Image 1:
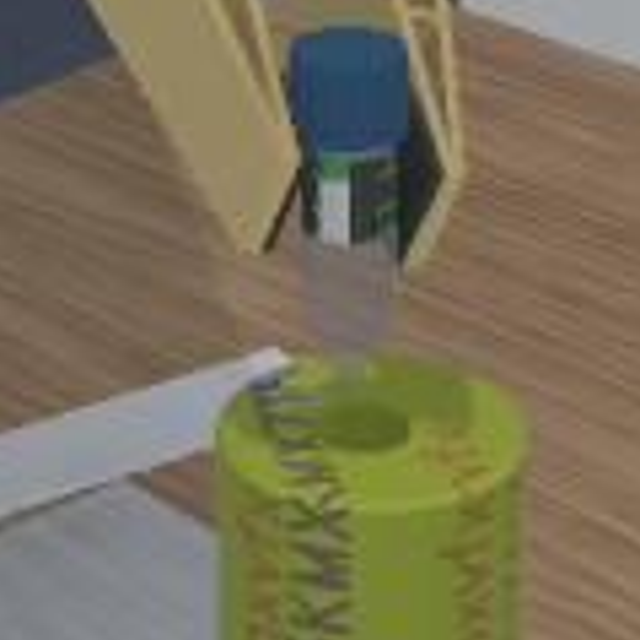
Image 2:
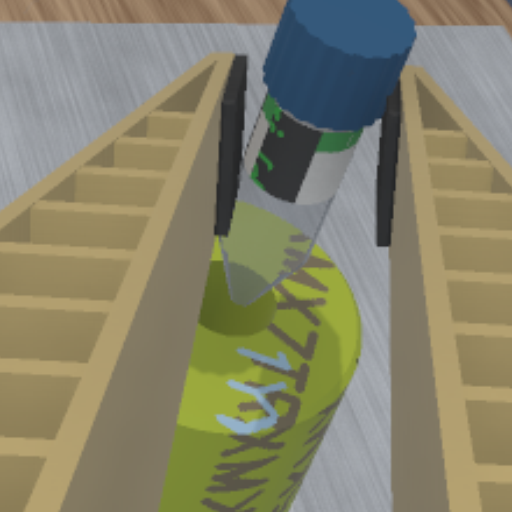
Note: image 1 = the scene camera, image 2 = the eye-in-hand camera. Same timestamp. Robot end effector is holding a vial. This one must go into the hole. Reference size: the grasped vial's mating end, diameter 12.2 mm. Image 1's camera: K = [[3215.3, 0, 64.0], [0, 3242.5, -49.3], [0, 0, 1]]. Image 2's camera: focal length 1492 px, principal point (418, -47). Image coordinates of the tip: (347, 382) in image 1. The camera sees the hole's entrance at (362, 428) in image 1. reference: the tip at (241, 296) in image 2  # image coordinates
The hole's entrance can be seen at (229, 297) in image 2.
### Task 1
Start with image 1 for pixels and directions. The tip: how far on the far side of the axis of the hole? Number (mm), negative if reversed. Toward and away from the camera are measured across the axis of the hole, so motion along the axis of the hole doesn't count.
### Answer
3.5

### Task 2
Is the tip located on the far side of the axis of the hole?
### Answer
Yes

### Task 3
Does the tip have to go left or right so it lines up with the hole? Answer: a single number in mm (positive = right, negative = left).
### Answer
2.0

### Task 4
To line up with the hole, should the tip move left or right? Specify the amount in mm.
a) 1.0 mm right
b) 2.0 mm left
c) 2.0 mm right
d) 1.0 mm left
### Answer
c

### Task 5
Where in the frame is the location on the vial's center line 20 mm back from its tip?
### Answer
(347, 244)

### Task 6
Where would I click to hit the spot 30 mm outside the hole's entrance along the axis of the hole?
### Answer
(363, 220)

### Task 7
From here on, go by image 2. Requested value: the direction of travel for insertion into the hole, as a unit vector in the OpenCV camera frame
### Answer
[-0.33, 0.79, 0.51]

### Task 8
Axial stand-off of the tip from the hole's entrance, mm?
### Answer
4.8 mm

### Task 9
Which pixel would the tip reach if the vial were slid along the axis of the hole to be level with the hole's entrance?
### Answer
(231, 321)

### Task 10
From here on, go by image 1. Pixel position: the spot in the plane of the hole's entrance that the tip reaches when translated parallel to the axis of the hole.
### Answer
(347, 414)

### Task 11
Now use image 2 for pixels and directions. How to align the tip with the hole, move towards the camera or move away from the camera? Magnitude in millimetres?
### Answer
Away, 3.8 mm

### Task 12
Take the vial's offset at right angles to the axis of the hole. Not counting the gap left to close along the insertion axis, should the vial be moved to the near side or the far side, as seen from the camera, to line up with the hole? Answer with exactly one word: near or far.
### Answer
far
